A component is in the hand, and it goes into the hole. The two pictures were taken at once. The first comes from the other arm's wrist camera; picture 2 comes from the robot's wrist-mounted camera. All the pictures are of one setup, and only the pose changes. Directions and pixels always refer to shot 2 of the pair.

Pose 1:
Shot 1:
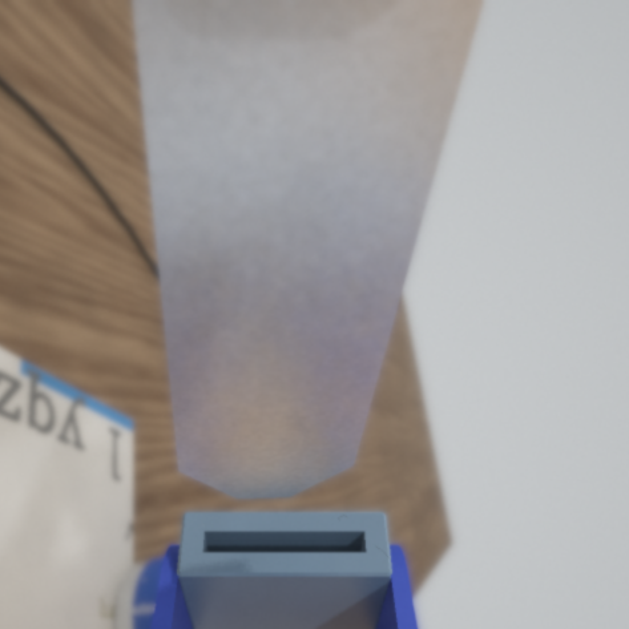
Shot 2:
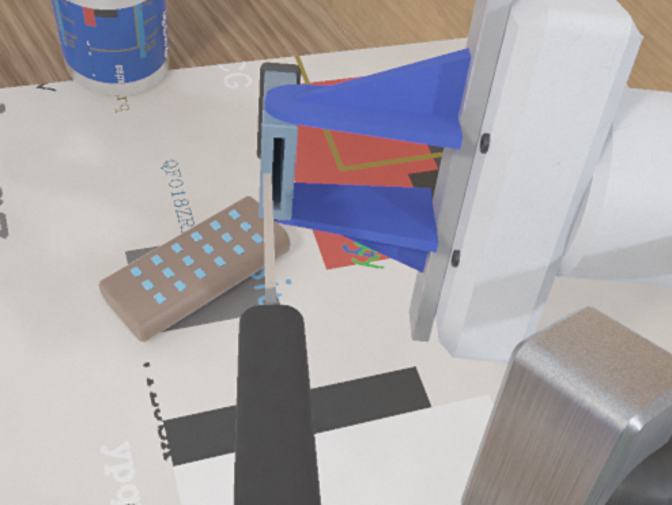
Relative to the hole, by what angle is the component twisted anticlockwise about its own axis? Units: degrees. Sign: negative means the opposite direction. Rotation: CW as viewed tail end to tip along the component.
4.4

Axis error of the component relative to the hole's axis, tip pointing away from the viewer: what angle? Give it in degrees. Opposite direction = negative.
3.9

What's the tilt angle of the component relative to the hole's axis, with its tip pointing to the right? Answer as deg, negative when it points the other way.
-1.6

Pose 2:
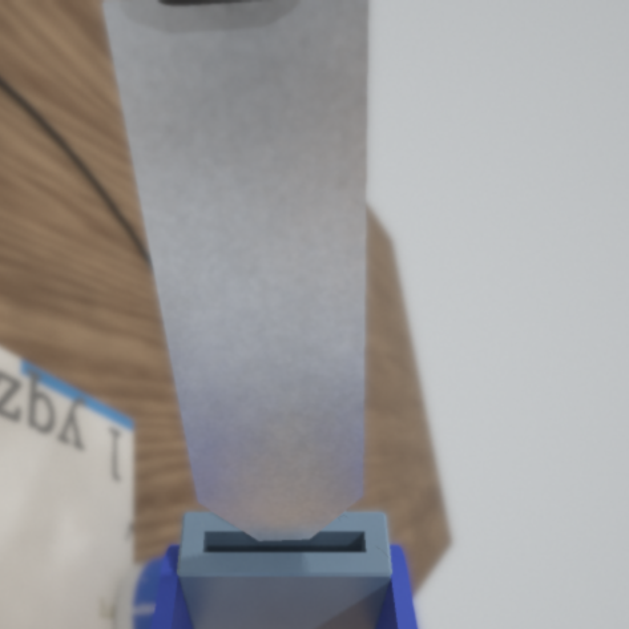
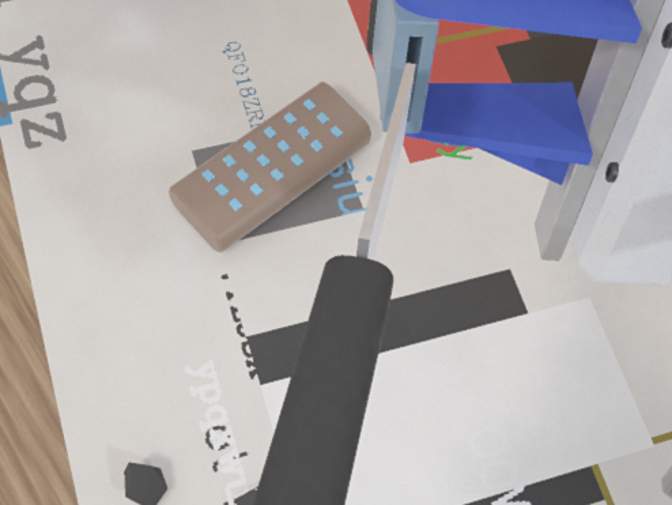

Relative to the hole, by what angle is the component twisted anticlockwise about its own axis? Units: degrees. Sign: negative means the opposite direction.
0.0

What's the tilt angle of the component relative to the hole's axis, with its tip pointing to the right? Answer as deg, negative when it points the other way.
14.2

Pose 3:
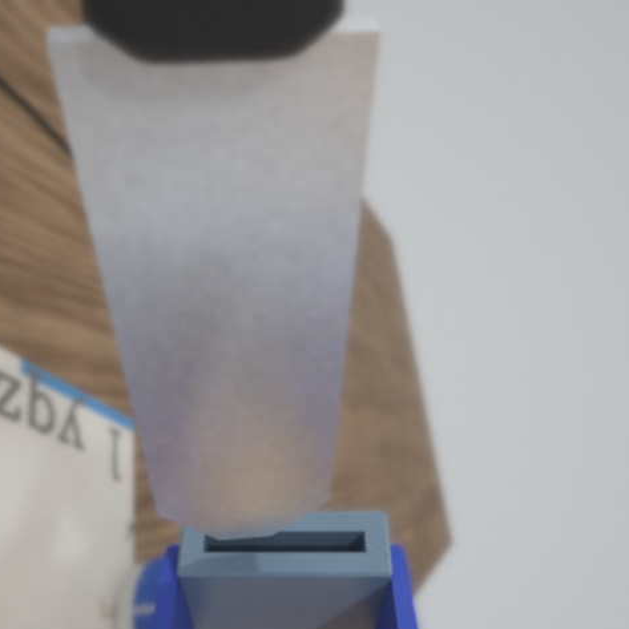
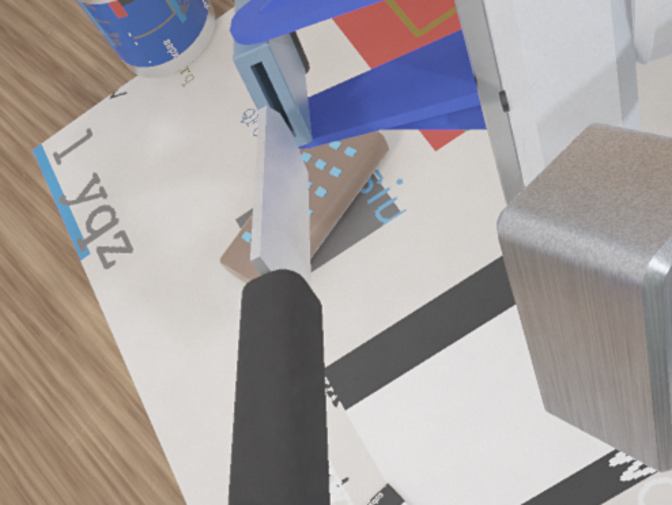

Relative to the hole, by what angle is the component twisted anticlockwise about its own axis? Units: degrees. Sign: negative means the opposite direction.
5.9

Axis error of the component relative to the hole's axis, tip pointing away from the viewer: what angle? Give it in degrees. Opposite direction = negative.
-0.1

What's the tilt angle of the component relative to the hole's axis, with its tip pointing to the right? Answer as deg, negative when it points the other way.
2.1
